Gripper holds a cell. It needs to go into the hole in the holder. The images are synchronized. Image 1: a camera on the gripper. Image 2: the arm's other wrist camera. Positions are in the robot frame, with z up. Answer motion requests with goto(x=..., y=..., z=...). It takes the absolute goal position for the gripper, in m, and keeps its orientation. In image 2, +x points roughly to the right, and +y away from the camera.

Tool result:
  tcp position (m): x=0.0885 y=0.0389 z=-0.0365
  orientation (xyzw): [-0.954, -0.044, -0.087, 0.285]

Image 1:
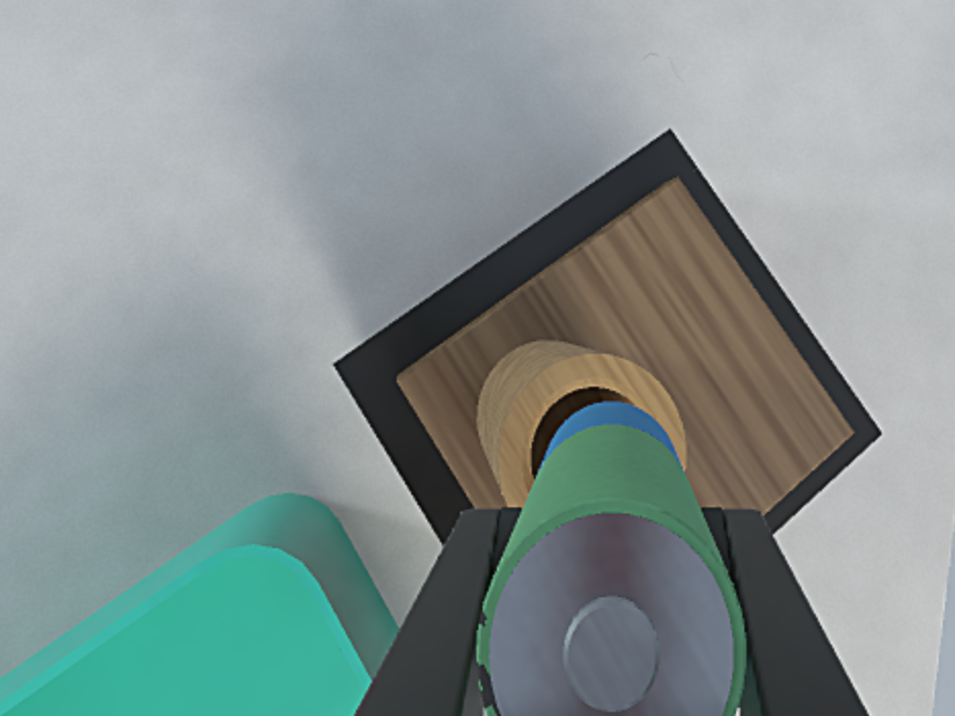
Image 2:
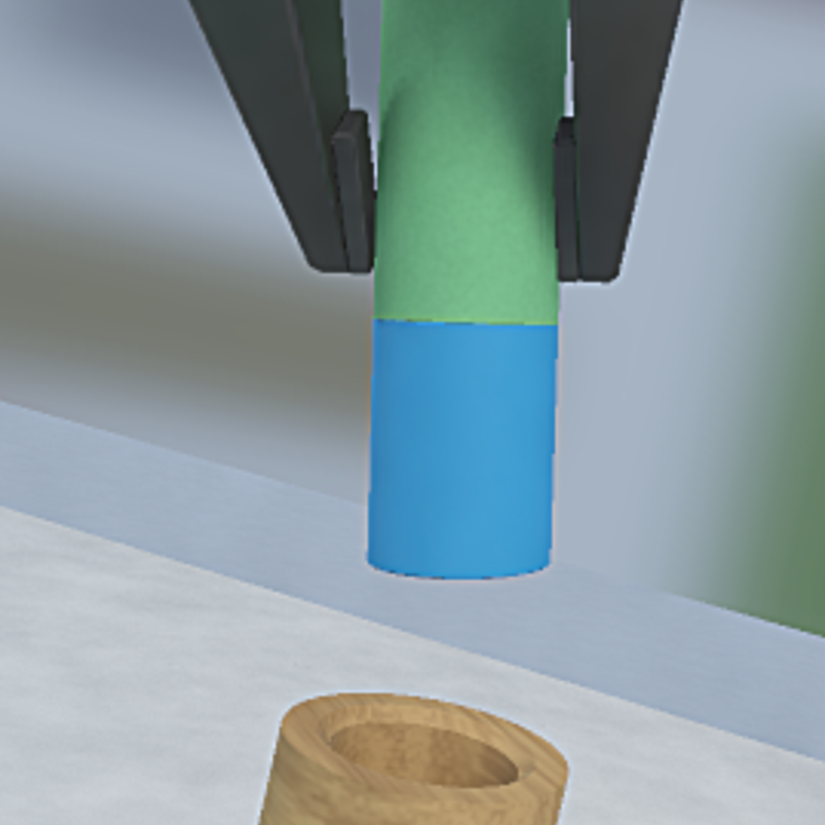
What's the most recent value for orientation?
[-0.954, -0.044, -0.087, 0.285]

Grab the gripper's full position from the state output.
x=0.0885 y=0.0389 z=-0.0365

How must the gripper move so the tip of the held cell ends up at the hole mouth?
goto(x=0.0895, y=0.0387, z=-0.0550)
